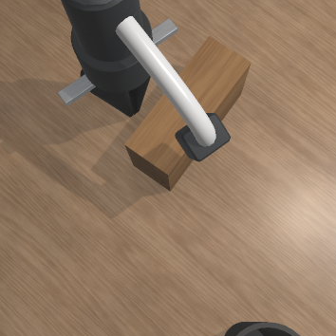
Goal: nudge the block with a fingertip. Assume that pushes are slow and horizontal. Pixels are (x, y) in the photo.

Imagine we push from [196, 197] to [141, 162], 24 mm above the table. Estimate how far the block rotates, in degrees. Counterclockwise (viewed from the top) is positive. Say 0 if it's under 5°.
-28

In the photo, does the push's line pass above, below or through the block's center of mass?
Below it

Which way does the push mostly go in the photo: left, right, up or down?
left
